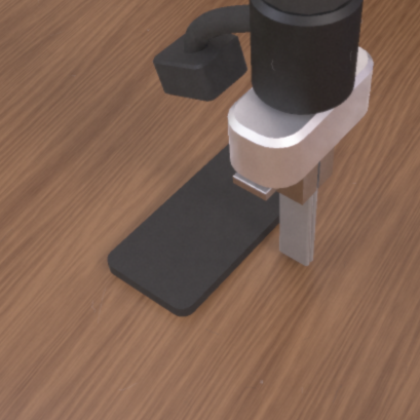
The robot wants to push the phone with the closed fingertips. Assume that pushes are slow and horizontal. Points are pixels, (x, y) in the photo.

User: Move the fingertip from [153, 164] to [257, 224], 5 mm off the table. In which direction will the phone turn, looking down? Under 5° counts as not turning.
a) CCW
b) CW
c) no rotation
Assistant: b
